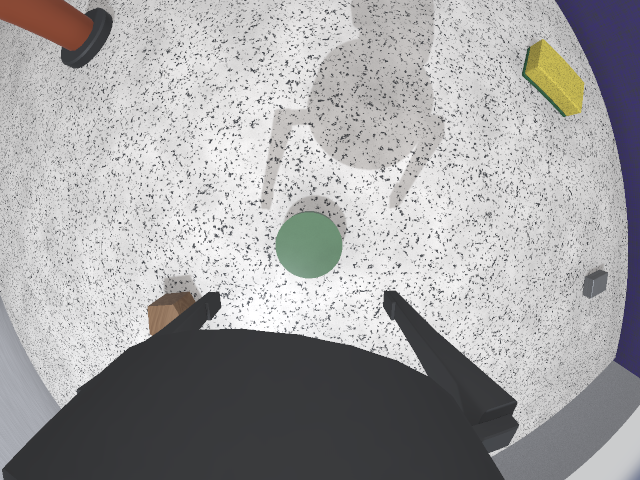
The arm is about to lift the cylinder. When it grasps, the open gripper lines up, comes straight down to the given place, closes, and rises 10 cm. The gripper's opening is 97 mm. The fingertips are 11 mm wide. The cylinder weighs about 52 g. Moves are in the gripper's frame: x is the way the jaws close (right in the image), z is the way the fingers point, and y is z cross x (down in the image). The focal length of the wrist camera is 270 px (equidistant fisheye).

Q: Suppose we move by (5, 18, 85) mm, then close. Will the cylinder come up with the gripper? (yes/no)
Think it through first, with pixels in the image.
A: Open fingertips: (258, 283) and (365, 282)
Their height above the table: 11 mm
Way in: clear.
Between the pads: nothing. They close 4 mm to the side of it.
Answer: no

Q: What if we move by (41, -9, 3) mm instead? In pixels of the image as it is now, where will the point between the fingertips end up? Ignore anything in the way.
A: (370, 283)

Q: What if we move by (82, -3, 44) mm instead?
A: (411, 271)

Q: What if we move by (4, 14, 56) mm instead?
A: (309, 291)

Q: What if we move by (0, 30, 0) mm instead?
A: (302, 345)
